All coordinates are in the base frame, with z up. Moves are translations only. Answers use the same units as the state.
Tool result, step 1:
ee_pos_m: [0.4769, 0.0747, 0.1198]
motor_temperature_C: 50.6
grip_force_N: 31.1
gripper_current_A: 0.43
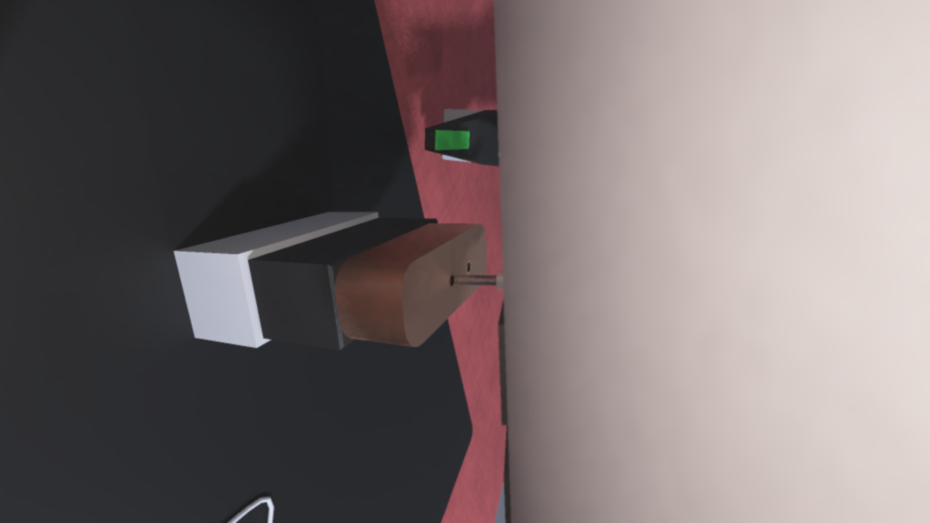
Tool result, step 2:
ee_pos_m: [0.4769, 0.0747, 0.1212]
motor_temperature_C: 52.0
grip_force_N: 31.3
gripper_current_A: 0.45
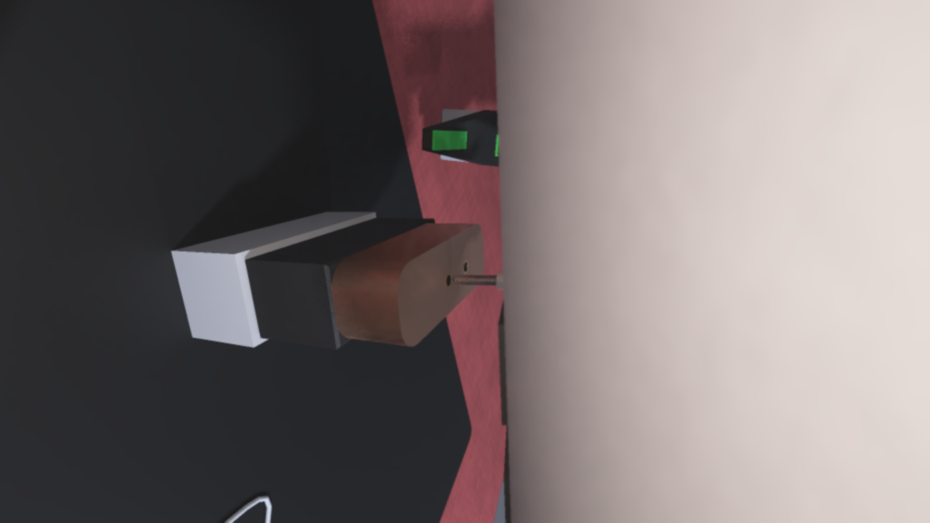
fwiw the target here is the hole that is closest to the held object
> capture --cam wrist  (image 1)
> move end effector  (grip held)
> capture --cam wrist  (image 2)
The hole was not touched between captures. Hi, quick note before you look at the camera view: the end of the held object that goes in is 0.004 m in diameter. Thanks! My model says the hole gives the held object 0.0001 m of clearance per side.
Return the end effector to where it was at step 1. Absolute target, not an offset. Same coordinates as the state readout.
[0.4769, 0.0747, 0.1198]
